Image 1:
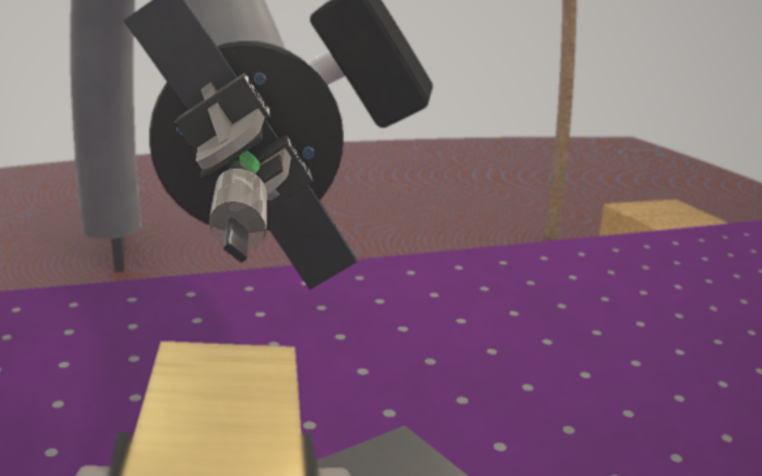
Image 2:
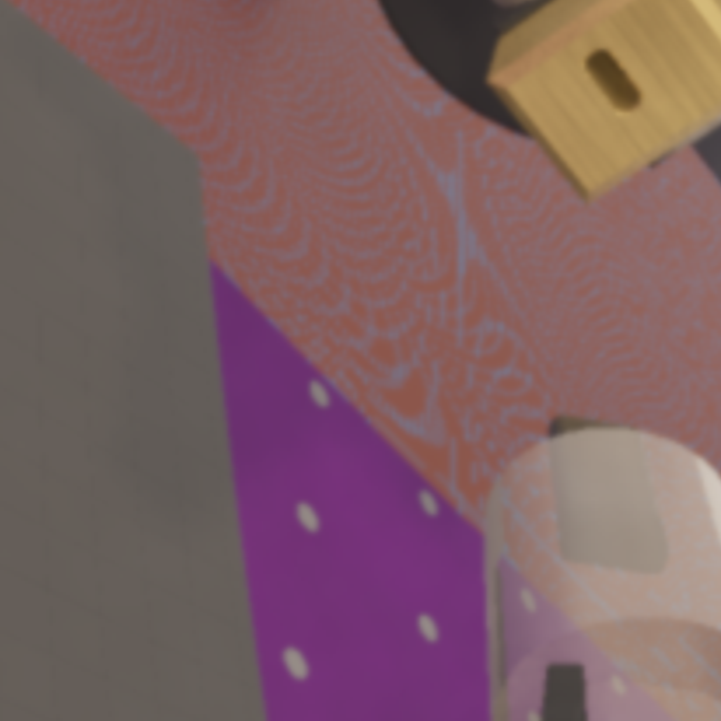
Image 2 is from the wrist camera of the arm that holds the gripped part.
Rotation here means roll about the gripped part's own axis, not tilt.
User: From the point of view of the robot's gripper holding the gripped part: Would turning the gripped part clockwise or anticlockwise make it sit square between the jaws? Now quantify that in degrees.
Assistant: Anticlockwise, 14°
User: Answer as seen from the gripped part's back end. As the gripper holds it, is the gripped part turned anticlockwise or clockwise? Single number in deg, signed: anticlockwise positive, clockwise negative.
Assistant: -14
